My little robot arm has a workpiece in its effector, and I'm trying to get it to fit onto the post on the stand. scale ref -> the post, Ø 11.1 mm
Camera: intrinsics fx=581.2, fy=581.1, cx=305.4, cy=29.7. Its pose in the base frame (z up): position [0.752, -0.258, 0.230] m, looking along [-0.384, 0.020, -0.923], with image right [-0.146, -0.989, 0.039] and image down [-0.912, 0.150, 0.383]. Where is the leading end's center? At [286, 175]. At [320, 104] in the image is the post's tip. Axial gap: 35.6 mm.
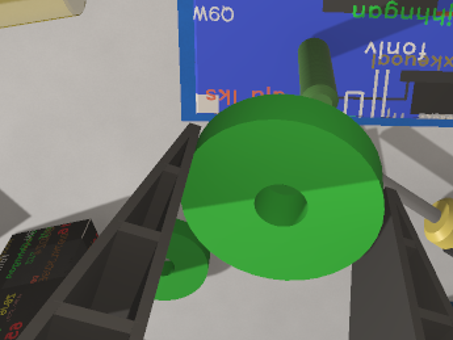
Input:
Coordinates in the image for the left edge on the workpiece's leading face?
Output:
[193, 174]
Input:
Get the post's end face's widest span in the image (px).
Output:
24 px
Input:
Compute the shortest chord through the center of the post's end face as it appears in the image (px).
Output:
21 px
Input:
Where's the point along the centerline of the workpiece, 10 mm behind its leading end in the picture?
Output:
[281, 205]
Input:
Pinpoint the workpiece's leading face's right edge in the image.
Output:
[382, 176]
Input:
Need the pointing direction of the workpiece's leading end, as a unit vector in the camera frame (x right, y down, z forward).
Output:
[0.09, -0.42, 0.90]
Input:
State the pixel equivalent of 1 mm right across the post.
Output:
3.5
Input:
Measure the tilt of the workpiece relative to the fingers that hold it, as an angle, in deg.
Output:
8 degrees
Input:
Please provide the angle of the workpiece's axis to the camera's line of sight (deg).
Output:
39 degrees
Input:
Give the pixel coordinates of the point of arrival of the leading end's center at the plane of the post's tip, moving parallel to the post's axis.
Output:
[285, 99]
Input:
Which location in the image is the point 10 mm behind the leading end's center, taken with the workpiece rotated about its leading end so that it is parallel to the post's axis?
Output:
[286, 204]
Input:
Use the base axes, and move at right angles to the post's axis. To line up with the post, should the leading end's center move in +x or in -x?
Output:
-x
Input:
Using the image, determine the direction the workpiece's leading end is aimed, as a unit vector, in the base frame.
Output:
[0.02, -0.13, -0.99]
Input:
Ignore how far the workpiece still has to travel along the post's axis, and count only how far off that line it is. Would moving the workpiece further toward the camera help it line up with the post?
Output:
No
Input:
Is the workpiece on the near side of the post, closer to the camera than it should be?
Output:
Yes
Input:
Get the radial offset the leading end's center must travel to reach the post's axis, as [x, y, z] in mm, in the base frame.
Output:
[-3.5, -9.5, 0.0]
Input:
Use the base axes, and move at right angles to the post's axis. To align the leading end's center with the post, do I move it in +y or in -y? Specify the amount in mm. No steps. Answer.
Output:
-y, 9.5 mm
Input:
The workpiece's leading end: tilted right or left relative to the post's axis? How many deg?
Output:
Right, 7 degrees
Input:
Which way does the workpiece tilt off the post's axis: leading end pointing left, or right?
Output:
Right
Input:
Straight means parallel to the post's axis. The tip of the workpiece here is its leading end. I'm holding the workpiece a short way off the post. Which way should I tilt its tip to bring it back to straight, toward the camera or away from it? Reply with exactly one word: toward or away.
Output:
away
